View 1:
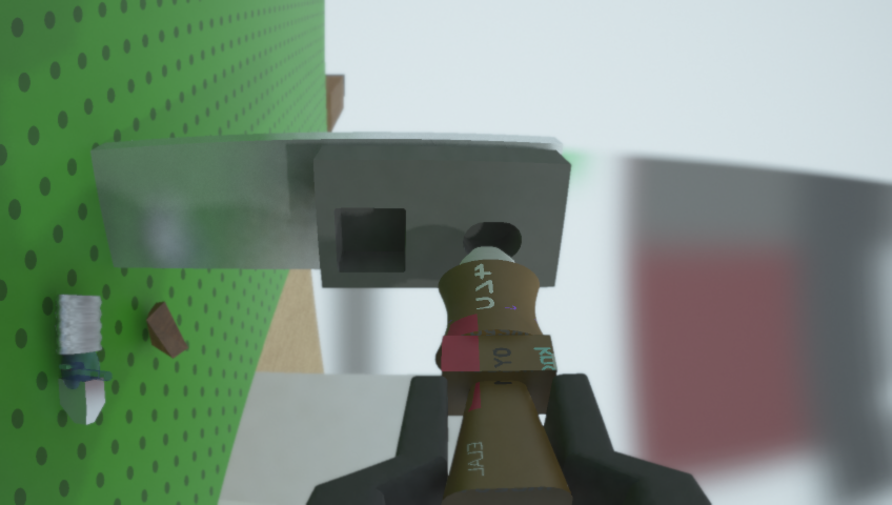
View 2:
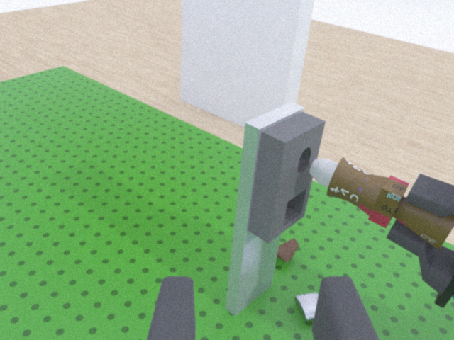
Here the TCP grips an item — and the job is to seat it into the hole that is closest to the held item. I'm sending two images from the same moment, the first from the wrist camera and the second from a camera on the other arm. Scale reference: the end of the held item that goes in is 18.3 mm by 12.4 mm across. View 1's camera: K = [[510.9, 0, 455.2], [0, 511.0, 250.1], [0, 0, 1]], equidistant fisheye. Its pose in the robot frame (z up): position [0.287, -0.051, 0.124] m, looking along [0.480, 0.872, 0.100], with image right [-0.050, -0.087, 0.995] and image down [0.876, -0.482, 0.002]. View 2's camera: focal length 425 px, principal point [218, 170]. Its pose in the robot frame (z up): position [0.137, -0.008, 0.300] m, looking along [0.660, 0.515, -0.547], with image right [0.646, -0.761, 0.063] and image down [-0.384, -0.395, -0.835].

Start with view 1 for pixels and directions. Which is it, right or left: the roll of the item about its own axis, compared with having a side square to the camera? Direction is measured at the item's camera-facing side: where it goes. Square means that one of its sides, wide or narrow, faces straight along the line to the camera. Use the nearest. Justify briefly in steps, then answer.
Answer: Across its tip, its midline runs from [470, 256] to [502, 256]
Square to the camera, that would run from [470, 257] to [502, 254]
So it's rolled about 6° right
Final answer: Right
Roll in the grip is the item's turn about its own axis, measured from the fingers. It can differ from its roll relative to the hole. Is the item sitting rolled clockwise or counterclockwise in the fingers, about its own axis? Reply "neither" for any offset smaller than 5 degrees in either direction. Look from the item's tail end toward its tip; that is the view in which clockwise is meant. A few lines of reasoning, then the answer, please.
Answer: Across its tip, its midline runs from [470, 256] to [502, 256]
Square in the fingers, that would run from [470, 256] to [502, 256]
So it's rolled about 0°
Final answer: neither
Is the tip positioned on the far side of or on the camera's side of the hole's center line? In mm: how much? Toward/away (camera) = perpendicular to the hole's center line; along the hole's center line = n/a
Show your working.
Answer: View 1: tip at [486, 256], hole at [492, 241]
View 2: tip at [312, 166], hole at [304, 160]
Let g be the gap along the axis, d the offset away from view 1's camera, and s the offset to the right in view 1
s ≈ -3.5 mm
In view 1 it looks 3.7 mm out along the axis: 0.44 g + 0.9 d + 0.02 s = 3.7
In view 2 it looks 6.5 mm out along the axis: 0.91 g + 0.23 d - 0.34 s = 6.5
Solving: g = 5.4 mm, d = 1.5 mm
Final answer: Far side, 1.5 mm
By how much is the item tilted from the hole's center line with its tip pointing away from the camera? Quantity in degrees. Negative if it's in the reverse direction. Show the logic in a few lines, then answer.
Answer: Tip at [486, 256]
50 mm back along its center line: [495, 368]
If it were straight, that would be at [515, 346]
The difference has a component of 16.3 px away from the camera
At about 3.15 px/mm, that's 16.3 / 3.15 = 5.2 mm
Its tail end leans asin(5.2 / 50) = 6° that way, so its tip points towards the camera
Final answer: -6
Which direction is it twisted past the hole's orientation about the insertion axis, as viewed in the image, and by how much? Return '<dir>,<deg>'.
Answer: counterclockwise,3
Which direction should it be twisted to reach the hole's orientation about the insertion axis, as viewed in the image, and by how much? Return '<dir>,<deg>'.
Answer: clockwise,3
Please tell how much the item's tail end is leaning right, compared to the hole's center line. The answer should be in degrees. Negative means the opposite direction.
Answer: -7
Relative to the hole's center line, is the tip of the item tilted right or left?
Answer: Right
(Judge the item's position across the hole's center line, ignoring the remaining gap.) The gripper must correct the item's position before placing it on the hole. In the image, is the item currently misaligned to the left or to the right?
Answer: To the left
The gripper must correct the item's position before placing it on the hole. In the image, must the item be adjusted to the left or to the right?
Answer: To the right
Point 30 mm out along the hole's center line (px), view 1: [509, 285]
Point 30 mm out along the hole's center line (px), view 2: [343, 179]
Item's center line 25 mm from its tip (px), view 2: [347, 182]
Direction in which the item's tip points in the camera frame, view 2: [-0.80, -0.43, 0.41]
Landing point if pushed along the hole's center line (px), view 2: [305, 162]
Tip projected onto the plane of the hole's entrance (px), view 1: [484, 249]
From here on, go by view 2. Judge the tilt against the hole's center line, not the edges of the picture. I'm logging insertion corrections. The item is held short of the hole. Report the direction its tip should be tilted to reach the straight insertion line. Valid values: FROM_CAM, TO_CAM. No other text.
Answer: FROM_CAM
